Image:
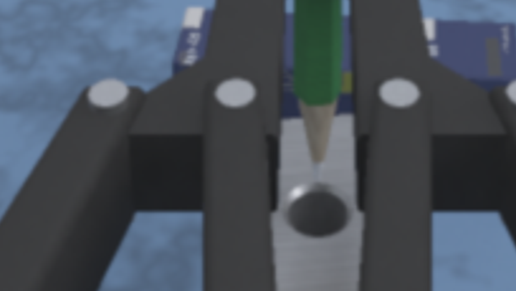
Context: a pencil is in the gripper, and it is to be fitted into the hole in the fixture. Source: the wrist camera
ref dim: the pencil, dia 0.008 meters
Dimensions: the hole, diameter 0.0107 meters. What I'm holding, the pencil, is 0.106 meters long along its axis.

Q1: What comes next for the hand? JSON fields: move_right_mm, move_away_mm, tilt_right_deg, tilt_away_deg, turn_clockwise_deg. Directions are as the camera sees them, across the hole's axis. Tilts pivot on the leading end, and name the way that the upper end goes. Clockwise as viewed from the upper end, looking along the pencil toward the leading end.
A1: {"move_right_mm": 0.0, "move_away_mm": 1.0, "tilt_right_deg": 0, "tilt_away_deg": 0, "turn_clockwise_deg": 0}
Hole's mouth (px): x=317, y=209
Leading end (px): x=317, y=179
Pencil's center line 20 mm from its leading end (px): x=317, y=87
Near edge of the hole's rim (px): x=317, y=233
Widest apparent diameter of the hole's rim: 61 px
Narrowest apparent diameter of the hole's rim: 47 px
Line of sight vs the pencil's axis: 46°
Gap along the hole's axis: 7.8 mm
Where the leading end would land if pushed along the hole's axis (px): x=317, y=214
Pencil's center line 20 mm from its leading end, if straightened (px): x=317, y=87
